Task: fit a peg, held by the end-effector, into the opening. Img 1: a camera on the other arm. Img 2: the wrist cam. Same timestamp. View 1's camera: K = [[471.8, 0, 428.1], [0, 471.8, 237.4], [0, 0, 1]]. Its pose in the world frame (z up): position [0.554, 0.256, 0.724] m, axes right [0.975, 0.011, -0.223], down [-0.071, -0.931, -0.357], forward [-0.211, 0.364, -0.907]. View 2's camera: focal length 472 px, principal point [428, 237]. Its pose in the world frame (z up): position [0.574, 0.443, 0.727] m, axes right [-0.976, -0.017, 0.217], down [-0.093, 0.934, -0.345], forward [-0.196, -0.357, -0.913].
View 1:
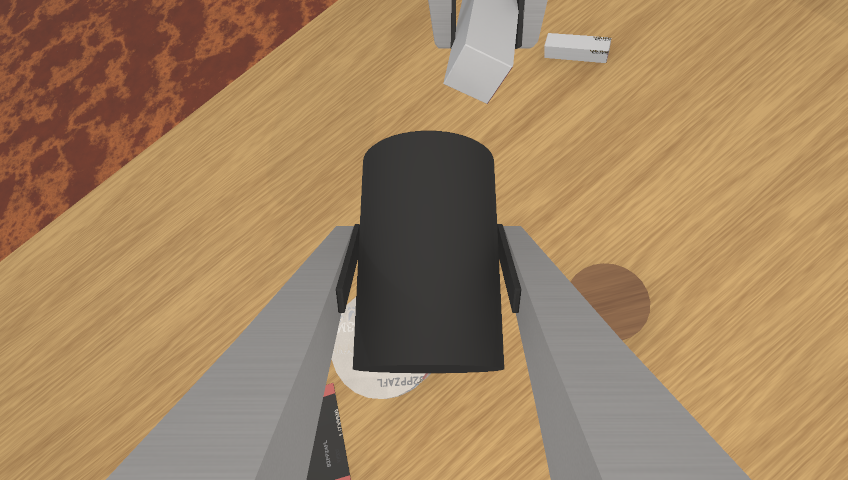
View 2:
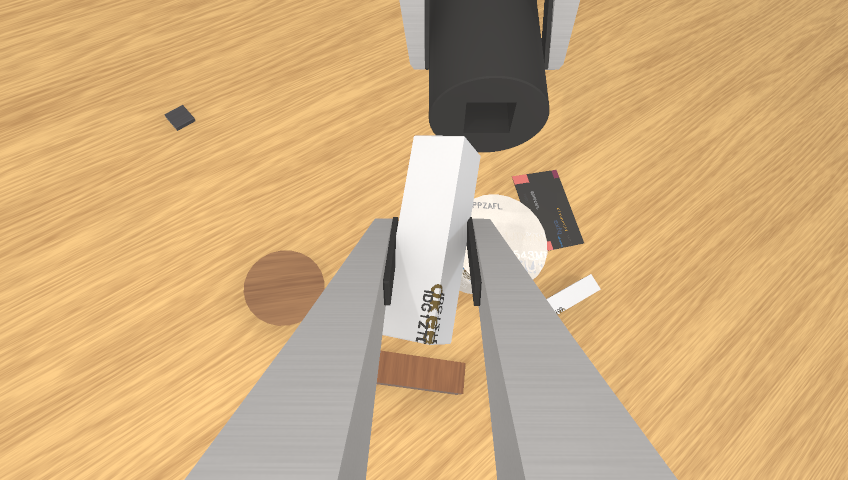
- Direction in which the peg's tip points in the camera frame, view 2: [0.17, -0.98, 0.13]
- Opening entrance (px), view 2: [488, 118]
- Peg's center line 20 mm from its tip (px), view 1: [482, 40]
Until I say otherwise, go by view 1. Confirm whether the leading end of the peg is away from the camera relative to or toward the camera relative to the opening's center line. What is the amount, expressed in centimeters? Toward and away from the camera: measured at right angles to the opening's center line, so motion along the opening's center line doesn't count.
1.5 cm toward
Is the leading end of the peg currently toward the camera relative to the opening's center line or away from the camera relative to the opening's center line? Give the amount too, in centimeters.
1.5 cm toward
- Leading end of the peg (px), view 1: [476, 76]
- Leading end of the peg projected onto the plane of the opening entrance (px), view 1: [479, 139]
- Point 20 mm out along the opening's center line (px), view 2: [491, 164]
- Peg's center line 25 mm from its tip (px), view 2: [435, 220]
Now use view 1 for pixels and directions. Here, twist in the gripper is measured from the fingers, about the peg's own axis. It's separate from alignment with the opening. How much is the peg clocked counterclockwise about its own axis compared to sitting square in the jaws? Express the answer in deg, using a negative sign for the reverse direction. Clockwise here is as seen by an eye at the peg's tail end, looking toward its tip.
22.5
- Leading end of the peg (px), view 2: [448, 145]
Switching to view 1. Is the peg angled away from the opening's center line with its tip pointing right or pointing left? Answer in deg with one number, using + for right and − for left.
-8.3
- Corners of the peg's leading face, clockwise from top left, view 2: [414, 135], [464, 135], [480, 155], [434, 153]
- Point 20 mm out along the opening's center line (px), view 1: [428, 113]
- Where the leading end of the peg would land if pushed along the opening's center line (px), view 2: [447, 88]
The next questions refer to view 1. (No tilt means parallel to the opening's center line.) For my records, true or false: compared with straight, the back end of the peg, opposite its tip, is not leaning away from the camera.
False
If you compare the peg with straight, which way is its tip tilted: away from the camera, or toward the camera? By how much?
Toward the camera, 16.3 degrees
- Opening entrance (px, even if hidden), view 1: [428, 163]
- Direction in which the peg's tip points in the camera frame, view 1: [-0.16, 0.81, -0.56]
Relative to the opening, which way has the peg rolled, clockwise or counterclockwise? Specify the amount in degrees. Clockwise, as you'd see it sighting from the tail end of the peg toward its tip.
21.2 deg counterclockwise
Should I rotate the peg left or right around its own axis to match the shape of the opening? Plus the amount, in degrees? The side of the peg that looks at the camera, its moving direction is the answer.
21.2 deg left
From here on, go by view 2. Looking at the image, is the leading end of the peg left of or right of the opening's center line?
Left
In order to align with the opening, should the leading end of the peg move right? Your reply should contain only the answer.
Yes
